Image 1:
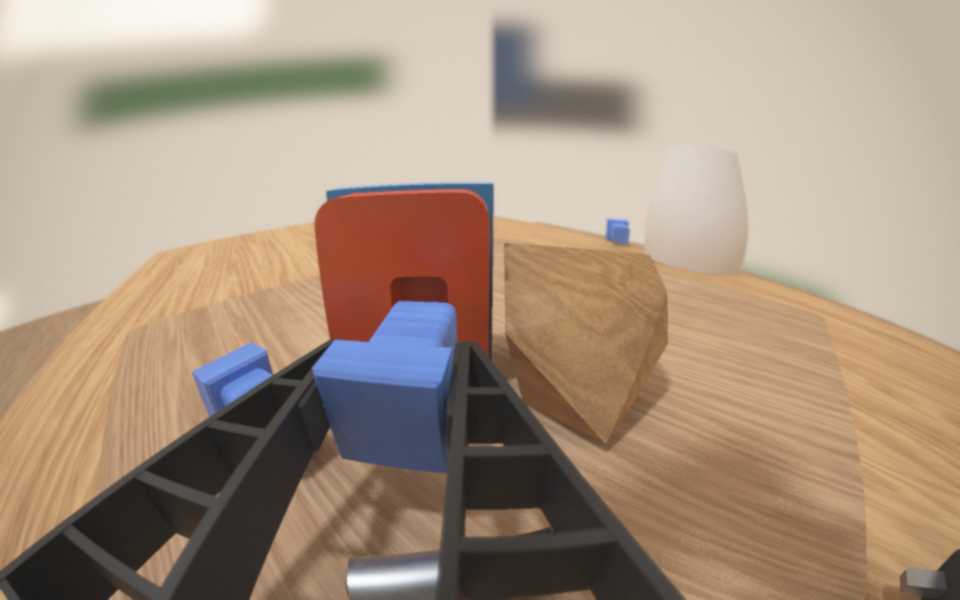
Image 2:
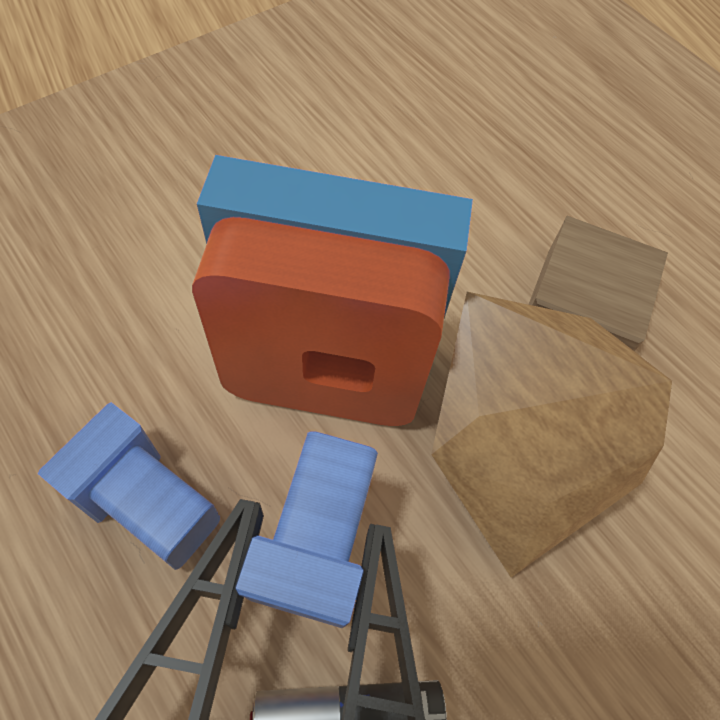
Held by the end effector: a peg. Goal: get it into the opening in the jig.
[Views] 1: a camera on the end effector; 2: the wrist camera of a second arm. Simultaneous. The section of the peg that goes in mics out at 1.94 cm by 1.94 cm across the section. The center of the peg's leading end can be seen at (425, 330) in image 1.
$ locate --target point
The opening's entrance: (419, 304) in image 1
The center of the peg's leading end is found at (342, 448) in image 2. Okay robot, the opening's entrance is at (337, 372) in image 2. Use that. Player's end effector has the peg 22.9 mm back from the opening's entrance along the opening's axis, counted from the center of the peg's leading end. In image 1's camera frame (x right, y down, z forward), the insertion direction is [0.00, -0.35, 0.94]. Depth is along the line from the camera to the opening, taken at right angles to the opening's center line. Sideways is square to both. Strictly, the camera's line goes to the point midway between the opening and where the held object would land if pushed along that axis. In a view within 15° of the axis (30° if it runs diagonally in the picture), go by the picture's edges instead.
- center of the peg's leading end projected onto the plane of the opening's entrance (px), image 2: (356, 375)
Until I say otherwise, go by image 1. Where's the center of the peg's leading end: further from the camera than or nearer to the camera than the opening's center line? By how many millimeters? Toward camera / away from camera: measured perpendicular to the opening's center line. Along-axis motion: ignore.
2.3 mm nearer
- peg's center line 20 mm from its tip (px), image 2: (321, 520)
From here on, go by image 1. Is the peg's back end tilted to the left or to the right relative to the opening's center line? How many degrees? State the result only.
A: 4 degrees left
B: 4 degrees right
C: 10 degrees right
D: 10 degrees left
A
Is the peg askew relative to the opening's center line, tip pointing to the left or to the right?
right
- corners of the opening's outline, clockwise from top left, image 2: (301, 348), (376, 362), (371, 393), (303, 381)
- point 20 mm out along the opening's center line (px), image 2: (324, 435)
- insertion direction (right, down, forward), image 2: [0.17, -0.87, 0.46]
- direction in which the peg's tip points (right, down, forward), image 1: [0.09, -0.41, 0.91]
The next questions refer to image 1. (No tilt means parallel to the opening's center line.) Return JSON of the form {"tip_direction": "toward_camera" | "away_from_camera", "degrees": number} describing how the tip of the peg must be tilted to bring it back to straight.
{"tip_direction": "away_from_camera", "degrees": 6}
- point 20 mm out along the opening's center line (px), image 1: (409, 327)
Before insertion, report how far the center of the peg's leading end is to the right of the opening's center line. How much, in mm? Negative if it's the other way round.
5.1
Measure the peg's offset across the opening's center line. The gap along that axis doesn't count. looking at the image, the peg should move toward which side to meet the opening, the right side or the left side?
the left side
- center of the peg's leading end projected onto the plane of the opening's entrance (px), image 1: (434, 303)
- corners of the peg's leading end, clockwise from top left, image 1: (393, 301), (454, 304), (456, 357), (400, 353)
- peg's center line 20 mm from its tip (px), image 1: (409, 367)
